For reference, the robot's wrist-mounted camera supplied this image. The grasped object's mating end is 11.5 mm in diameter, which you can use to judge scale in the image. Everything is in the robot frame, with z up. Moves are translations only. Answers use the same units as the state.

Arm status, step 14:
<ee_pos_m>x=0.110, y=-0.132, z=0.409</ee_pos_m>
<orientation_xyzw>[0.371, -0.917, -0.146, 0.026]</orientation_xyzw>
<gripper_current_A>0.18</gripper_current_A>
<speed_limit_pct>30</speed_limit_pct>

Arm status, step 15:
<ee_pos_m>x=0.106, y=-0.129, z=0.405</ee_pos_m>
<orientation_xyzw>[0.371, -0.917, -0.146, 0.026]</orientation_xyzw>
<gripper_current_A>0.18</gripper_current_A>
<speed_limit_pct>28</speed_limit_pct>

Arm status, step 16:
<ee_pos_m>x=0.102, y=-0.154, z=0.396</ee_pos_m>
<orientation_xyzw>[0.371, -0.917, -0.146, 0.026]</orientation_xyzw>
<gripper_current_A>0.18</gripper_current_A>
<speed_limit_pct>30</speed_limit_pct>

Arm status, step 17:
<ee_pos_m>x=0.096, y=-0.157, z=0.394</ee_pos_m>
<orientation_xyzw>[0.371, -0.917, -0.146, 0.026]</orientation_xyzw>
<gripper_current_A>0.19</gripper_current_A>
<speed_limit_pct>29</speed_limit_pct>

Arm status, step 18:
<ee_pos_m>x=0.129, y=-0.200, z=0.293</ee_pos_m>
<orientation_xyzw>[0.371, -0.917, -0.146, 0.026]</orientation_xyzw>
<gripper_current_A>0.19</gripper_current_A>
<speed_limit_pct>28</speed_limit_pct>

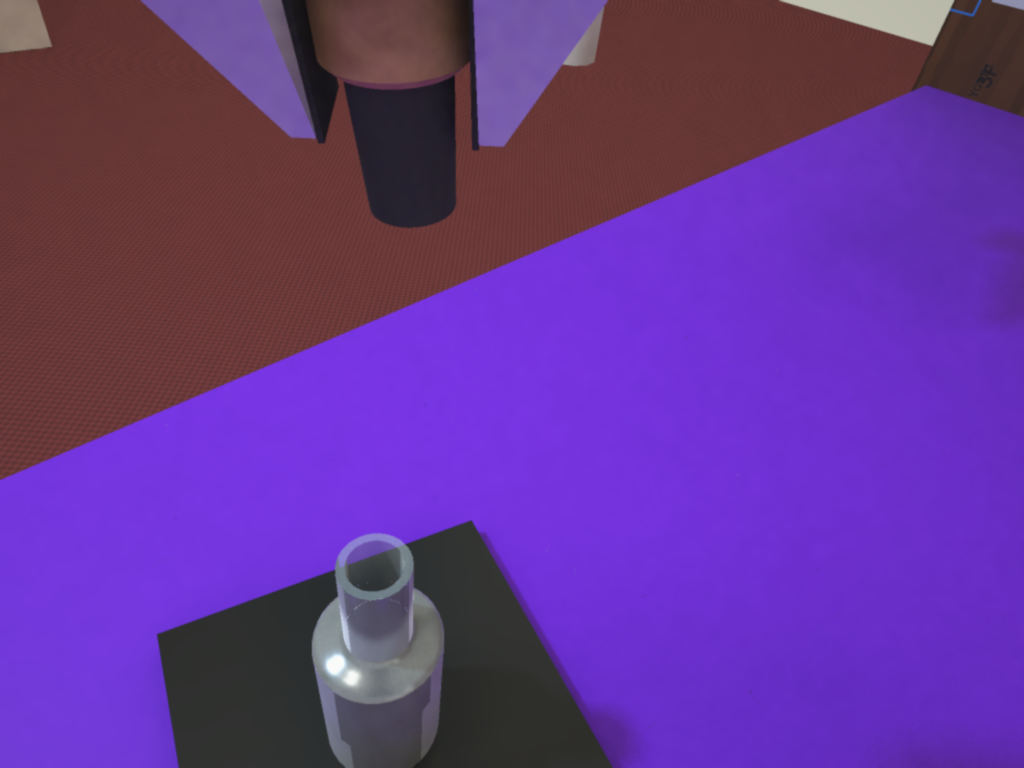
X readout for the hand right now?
0.129

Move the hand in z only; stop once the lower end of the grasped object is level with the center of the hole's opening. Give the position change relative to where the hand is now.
x=0.000, y=0.000, z=-0.087

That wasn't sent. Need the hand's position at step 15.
x=0.106, y=-0.129, z=0.405

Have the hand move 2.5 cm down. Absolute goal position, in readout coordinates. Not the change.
x=0.129, y=-0.200, z=0.268
